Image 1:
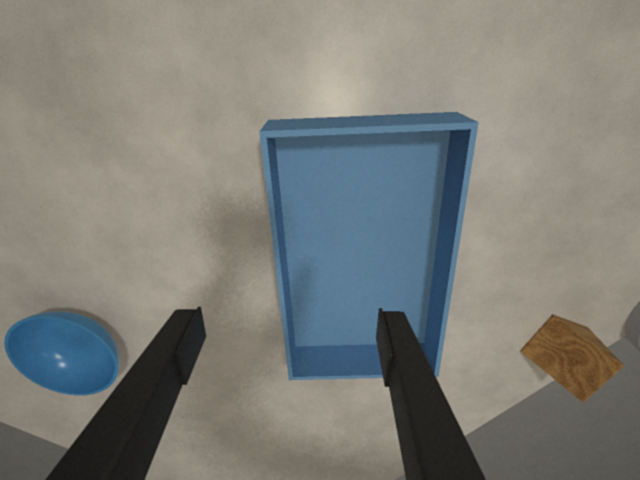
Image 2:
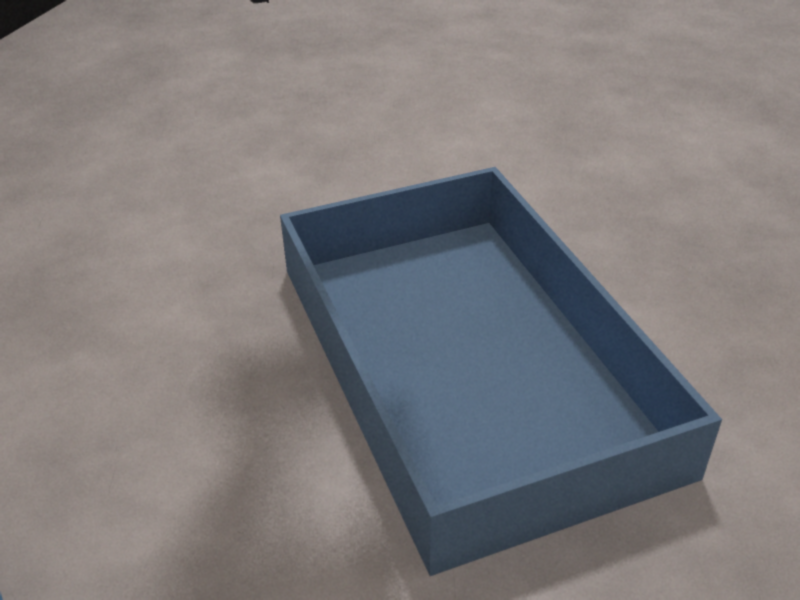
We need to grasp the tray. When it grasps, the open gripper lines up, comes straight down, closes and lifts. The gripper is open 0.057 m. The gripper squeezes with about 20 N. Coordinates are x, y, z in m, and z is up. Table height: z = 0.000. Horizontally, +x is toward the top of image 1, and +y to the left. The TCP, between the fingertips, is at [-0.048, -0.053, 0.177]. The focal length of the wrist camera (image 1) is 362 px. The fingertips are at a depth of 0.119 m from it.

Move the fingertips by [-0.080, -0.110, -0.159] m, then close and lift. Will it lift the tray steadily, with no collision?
Yes

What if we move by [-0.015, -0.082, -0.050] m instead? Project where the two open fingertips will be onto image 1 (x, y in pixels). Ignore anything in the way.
[414, 277] and [536, 278]

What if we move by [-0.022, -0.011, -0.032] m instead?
[258, 310] and [389, 311]

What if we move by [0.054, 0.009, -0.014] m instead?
[160, 147] and [354, 149]

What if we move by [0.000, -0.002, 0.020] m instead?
[190, 368] and [393, 370]

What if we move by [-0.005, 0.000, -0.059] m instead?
[241, 247] and [360, 248]

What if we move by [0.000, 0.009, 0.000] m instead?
[176, 321] and [349, 322]

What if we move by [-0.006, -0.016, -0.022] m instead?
[263, 296] and [409, 297]

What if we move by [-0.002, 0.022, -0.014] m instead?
[156, 300] and [311, 301]
